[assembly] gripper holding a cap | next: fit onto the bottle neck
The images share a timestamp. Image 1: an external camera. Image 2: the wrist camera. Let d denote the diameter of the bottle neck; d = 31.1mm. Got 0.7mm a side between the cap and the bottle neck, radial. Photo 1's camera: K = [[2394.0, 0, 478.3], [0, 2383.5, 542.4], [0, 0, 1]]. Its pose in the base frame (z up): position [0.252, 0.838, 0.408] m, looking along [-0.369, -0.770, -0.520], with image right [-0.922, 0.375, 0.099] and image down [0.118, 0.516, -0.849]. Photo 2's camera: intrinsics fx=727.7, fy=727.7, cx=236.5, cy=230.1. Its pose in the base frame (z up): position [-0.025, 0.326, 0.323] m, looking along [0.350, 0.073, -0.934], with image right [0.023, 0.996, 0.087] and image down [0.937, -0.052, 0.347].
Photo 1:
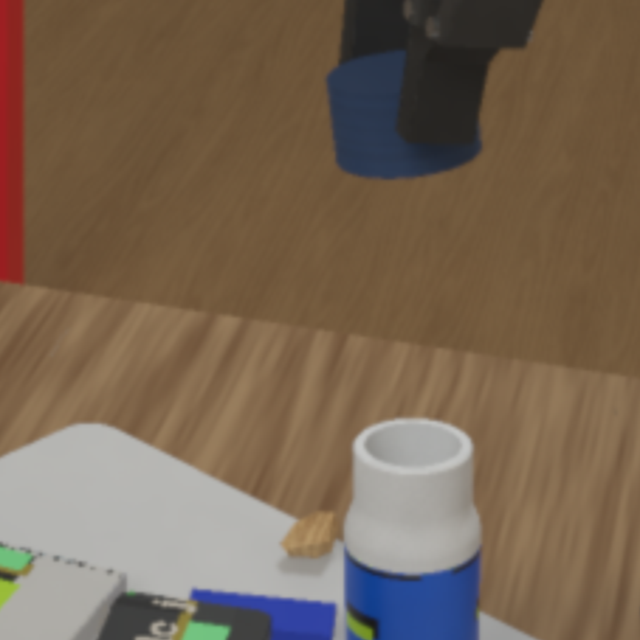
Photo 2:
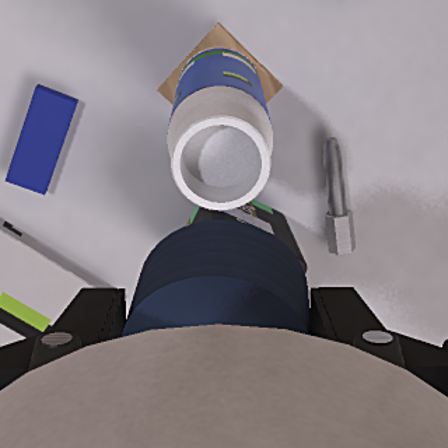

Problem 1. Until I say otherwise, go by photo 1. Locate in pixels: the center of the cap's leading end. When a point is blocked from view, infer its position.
(409, 154)

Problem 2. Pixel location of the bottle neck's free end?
(413, 444)

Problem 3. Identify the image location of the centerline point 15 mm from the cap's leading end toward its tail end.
(402, 95)

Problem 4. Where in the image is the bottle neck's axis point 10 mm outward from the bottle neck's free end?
(413, 410)

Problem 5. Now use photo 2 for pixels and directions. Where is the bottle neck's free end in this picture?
(220, 164)

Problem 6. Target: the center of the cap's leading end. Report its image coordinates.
(223, 293)

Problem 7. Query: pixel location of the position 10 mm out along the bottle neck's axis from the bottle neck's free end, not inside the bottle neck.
(221, 175)

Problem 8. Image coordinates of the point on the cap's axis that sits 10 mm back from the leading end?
(220, 322)

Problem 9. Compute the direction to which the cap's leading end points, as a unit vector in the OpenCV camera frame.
[0.05, -0.48, 0.87]

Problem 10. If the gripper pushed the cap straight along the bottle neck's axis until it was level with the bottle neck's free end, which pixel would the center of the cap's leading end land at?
(220, 169)

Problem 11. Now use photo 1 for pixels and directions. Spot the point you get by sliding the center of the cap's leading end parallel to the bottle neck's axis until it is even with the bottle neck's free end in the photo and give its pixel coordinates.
(407, 445)

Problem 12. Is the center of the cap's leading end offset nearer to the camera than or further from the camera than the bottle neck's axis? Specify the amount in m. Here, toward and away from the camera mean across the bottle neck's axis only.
0.000 m

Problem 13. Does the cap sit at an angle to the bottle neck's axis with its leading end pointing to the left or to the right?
right

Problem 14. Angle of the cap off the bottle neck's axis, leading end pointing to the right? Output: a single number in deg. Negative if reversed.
6

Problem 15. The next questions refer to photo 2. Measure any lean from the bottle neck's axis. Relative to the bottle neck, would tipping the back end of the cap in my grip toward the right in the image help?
Yes

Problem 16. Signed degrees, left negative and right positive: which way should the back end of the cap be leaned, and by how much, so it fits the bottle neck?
+4°
